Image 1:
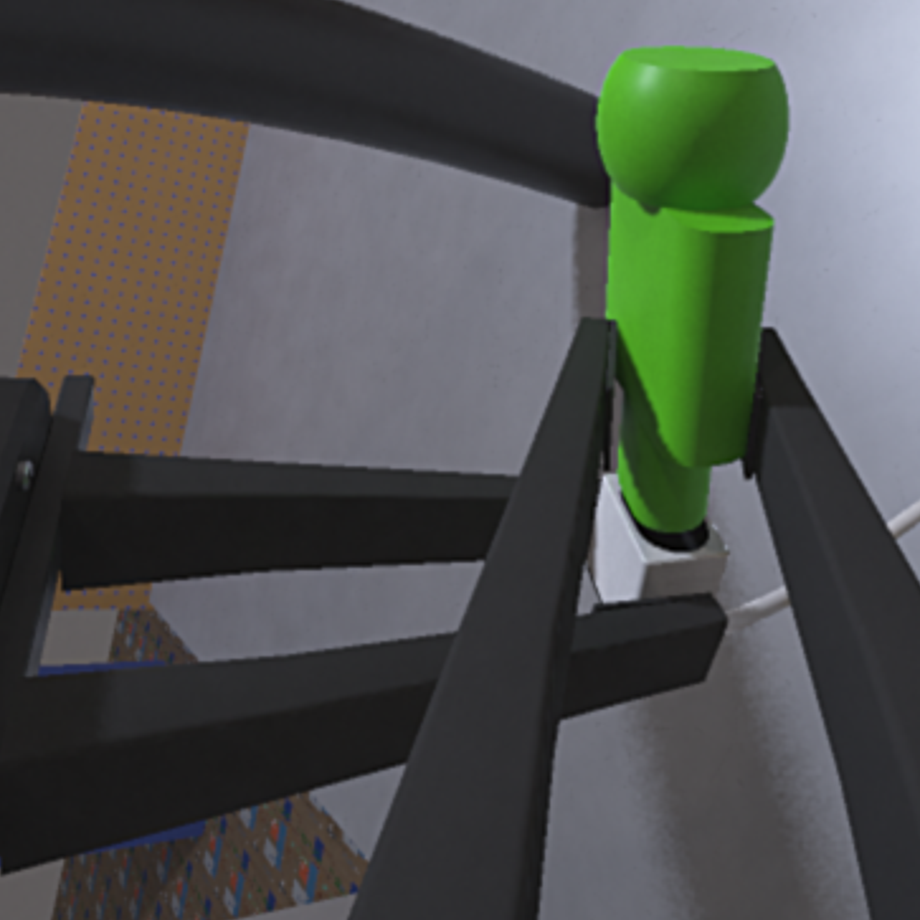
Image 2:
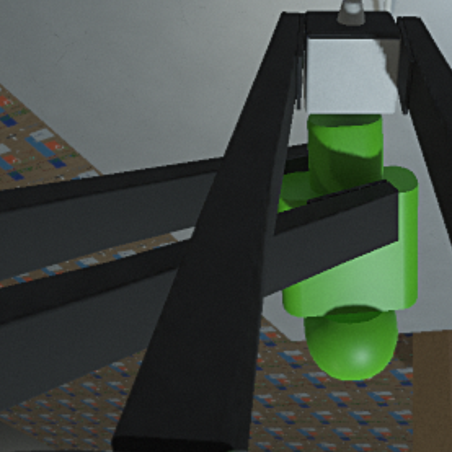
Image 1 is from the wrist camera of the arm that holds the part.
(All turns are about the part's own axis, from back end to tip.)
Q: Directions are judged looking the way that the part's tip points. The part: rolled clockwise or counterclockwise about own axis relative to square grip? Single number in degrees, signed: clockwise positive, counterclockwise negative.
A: -18
